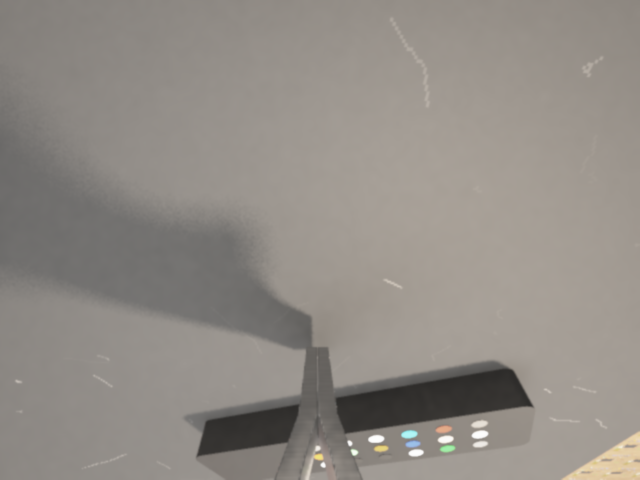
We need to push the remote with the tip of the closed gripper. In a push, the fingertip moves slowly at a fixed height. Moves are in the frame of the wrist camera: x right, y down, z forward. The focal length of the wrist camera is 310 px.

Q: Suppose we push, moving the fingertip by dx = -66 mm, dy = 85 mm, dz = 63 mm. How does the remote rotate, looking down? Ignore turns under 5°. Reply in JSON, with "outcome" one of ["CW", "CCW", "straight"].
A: {"outcome": "CCW"}
